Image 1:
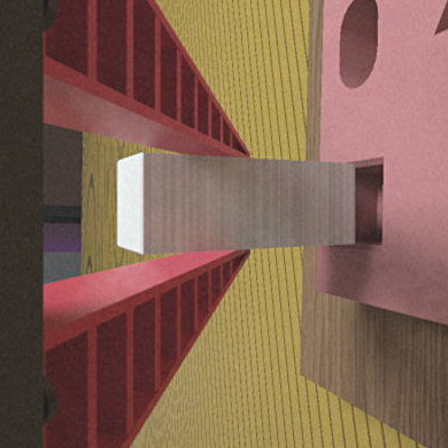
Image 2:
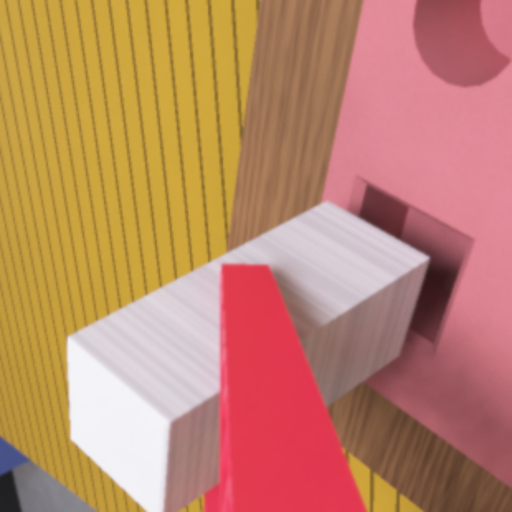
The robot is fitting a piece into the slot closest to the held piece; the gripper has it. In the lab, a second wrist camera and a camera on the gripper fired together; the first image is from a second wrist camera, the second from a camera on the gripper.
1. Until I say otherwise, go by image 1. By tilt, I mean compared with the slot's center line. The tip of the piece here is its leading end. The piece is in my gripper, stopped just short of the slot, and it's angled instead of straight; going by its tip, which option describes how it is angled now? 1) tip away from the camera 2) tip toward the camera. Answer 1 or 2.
1
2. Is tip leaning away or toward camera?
away
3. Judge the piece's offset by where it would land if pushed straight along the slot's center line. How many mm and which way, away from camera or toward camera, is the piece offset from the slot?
0.9 mm away from the camera.
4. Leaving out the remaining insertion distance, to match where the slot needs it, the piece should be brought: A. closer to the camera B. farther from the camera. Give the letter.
A
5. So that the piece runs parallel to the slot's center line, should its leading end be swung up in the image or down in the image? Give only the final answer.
down
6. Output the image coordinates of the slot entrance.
[353, 204]
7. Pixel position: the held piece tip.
[331, 203]
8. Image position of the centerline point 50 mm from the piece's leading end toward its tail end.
[197, 203]
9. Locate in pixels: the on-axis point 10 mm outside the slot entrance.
[330, 203]
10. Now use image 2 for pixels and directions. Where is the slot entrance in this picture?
[394, 267]
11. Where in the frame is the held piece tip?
[365, 277]
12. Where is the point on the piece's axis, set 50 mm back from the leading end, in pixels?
[197, 381]
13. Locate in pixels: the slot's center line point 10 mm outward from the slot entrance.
[364, 282]
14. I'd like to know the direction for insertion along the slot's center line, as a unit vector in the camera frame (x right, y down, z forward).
[0.79, -0.37, 0.49]
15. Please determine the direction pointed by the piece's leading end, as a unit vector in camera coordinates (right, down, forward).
[0.76, -0.43, 0.49]
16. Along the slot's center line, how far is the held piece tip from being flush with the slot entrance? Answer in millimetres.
8.8 mm
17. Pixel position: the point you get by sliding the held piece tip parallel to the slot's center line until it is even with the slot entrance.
[391, 264]
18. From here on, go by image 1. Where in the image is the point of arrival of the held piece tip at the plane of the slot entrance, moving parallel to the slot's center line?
[352, 204]
